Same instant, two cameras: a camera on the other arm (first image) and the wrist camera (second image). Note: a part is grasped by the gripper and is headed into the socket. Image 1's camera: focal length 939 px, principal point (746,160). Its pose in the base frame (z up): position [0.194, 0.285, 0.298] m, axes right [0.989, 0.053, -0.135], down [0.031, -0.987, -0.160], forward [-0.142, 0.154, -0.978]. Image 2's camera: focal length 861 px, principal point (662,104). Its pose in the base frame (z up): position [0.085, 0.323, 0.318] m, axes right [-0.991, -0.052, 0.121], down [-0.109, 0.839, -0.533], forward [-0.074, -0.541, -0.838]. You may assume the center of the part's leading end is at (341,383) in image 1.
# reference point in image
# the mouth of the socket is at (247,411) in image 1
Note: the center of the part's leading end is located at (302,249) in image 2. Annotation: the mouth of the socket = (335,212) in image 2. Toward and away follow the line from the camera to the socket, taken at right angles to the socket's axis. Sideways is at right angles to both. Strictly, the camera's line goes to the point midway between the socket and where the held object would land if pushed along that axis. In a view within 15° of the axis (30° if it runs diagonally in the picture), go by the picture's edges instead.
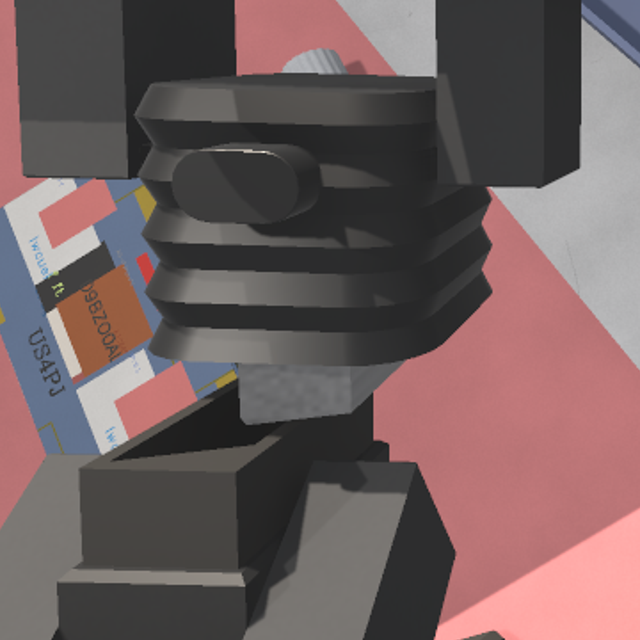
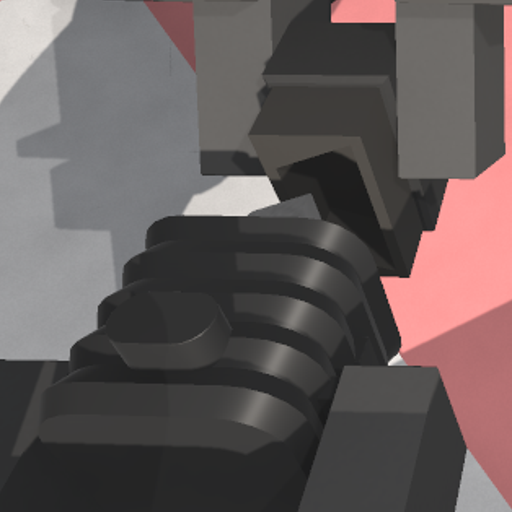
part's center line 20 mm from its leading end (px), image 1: (336,225)
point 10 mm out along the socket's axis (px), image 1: (245,326)
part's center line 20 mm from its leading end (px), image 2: (251,361)
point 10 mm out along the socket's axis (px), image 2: (314,267)
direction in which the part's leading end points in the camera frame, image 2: [0.03, -0.65, 0.76]
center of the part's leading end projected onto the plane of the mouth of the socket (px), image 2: (303,245)
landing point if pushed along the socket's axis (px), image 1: (341,389)
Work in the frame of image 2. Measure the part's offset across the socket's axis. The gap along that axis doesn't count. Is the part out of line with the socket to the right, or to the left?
left
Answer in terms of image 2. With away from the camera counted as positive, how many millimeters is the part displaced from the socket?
11 mm
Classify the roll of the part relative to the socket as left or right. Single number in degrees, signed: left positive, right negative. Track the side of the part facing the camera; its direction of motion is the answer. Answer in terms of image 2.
0.2
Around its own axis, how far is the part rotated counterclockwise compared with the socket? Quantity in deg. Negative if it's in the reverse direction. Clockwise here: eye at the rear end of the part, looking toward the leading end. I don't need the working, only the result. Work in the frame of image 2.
0.2
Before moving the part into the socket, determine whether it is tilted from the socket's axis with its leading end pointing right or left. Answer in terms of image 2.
right
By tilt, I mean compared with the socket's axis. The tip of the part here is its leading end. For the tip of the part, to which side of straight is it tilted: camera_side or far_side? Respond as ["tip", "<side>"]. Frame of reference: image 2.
["tip", "far_side"]
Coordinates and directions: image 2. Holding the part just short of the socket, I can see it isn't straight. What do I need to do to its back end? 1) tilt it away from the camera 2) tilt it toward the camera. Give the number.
1
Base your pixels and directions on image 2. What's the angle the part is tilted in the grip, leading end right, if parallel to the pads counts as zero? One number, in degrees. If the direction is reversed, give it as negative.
0.7
